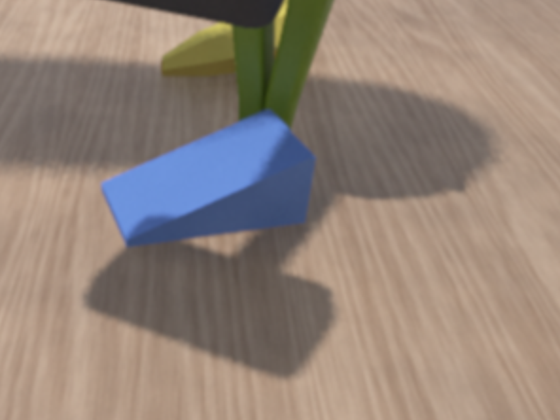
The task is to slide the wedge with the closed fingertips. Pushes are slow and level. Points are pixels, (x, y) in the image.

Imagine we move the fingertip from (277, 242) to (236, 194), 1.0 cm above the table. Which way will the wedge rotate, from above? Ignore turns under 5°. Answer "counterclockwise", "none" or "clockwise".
none
